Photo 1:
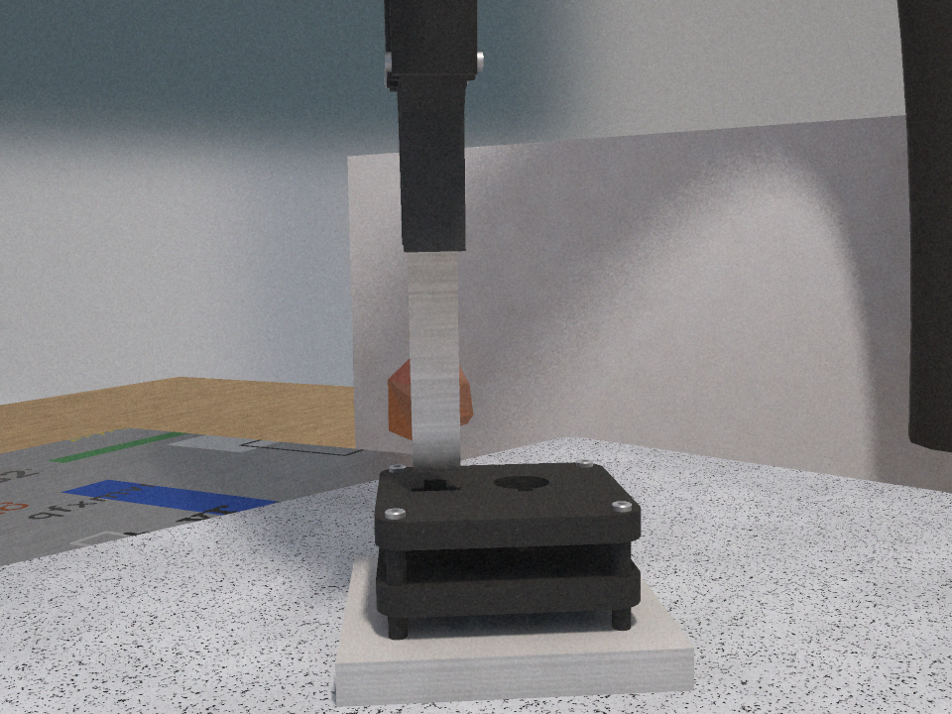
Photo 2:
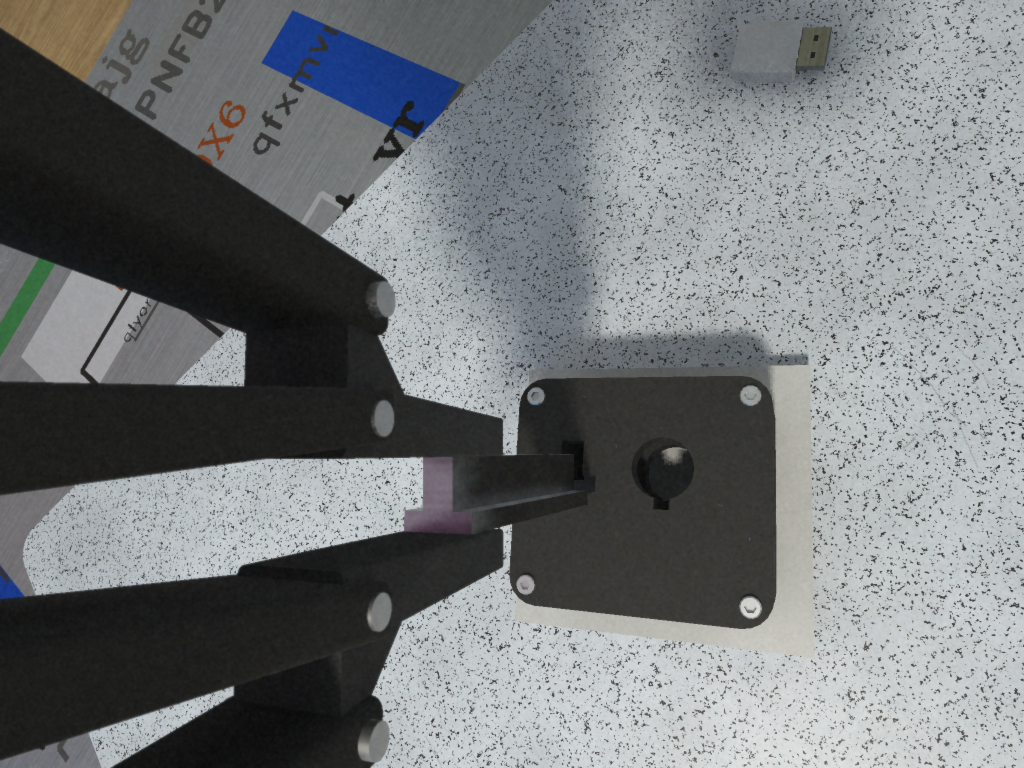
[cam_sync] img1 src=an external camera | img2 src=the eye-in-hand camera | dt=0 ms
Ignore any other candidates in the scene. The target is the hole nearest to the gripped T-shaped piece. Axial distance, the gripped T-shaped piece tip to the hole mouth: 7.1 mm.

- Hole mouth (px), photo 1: x=435, y=484
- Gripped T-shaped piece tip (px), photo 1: x=435, y=464
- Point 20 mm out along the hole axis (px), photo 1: x=434, y=417
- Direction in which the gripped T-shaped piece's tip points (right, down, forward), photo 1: [0.01, 0.98, 0.21]
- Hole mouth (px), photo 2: x=571, y=465
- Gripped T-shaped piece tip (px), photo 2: x=563, y=479
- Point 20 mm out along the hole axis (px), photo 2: x=548, y=458
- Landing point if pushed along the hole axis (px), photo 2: x=571, y=480
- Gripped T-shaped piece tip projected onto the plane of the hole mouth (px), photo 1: x=436, y=488
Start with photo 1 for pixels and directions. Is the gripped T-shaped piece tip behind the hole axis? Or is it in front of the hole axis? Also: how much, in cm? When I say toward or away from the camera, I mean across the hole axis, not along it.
0.4 cm in front
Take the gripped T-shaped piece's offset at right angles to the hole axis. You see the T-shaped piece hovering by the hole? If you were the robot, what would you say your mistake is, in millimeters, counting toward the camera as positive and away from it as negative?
+4 mm
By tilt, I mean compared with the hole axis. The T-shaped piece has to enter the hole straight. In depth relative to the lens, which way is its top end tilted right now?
Toward the lens
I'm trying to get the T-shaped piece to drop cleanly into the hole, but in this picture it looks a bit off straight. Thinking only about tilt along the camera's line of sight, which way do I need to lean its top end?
Away from the camera
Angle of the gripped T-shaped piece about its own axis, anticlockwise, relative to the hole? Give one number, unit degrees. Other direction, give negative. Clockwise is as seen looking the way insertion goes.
1.5
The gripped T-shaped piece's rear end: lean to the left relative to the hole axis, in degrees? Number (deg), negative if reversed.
0.3
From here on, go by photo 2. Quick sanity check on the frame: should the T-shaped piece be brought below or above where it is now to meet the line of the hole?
Above
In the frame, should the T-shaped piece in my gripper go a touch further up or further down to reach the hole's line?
up
